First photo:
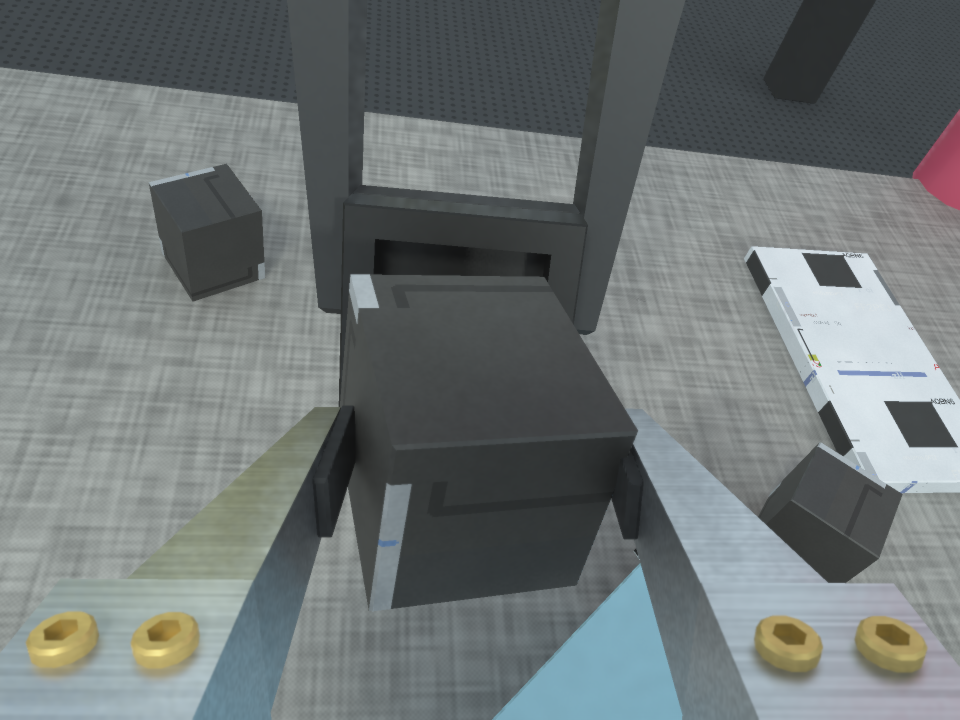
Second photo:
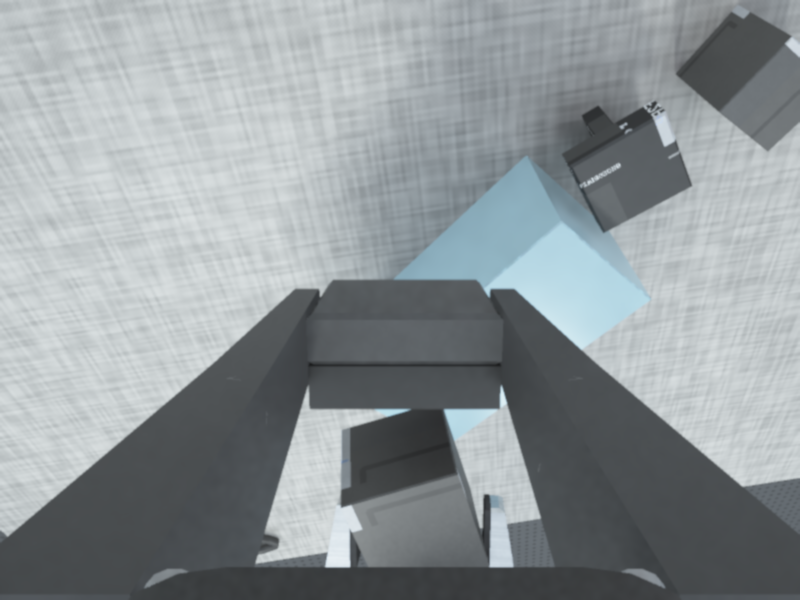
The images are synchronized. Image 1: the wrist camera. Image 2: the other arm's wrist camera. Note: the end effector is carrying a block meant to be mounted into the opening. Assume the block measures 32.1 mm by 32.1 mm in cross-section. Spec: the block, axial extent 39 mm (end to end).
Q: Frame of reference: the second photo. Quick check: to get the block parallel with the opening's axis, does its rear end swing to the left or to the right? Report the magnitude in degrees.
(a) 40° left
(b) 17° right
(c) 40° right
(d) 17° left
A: d
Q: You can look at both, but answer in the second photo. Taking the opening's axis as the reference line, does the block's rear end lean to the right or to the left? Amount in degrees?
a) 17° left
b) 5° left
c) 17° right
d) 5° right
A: c
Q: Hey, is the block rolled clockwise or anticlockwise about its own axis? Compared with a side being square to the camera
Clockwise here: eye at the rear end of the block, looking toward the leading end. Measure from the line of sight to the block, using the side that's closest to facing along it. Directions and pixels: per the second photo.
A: anticlockwise
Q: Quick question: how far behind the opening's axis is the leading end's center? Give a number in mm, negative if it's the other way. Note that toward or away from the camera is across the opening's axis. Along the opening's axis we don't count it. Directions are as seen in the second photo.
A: -2
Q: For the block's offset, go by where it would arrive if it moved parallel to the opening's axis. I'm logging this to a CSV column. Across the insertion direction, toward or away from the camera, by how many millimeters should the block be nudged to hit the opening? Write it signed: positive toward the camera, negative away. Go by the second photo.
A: -2
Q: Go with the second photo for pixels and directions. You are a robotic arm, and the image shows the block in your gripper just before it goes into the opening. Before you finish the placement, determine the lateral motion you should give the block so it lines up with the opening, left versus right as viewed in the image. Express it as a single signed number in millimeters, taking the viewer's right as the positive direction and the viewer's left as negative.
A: +3 mm
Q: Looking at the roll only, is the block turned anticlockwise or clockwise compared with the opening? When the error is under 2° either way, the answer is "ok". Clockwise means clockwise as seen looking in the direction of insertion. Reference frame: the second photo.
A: clockwise
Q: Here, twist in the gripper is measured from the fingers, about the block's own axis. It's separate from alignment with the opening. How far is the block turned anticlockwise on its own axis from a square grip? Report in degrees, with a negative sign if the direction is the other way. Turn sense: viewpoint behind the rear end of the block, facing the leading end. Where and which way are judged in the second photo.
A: -10
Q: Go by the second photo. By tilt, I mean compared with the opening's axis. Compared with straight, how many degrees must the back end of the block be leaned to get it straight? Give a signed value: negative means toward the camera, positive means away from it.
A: -16°
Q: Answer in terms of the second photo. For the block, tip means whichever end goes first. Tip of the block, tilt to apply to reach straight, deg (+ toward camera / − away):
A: -16°
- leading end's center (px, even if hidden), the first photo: x=436, y=354
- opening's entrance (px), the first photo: x=456, y=330
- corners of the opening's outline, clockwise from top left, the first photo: x=374, y=238, x=551, y=254, x=531, y=413, x=368, y=399
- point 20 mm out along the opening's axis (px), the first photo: x=453, y=368
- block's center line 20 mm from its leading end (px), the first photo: x=464, y=432
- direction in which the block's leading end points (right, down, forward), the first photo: [-0.26, -0.61, 0.75]
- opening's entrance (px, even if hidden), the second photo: x=404, y=378
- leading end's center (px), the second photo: x=394, y=449
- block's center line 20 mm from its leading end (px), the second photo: x=413, y=498
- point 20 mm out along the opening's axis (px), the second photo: x=404, y=444
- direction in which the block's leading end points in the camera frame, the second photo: [-0.28, -0.84, -0.46]
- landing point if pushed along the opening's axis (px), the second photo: x=393, y=381
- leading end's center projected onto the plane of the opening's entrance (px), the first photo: x=442, y=316
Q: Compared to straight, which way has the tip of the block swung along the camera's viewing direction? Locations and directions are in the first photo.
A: Toward the camera
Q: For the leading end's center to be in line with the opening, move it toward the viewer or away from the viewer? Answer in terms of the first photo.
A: away
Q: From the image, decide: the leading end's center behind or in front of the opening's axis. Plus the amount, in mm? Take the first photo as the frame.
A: 2 mm in front
